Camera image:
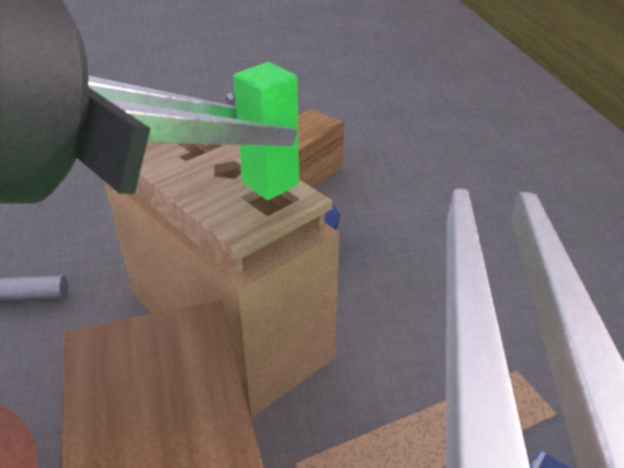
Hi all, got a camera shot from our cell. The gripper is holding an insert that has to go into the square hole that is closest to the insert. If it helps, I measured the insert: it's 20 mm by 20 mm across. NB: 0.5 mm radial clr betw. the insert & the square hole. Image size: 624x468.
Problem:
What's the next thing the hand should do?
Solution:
It's lined up and straight, so slide it straight in.

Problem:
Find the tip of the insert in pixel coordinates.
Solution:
(270, 184)

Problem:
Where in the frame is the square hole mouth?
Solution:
(270, 198)

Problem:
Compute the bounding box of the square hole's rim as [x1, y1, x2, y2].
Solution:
[240, 181, 300, 216]

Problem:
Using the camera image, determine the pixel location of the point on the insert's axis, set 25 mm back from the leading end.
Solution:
(268, 139)

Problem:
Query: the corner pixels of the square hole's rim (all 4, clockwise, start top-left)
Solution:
(240, 197), (273, 181), (300, 199), (267, 216)

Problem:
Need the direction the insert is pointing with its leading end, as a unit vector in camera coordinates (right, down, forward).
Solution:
[0.01, 0.79, 0.61]

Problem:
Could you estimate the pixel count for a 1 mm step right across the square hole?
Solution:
2.0

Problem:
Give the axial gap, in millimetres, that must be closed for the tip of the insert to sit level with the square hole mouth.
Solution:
8 mm

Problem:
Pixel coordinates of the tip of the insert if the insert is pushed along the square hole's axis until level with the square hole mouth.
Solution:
(271, 198)

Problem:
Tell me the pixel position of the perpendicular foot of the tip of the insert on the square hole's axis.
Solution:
(269, 184)
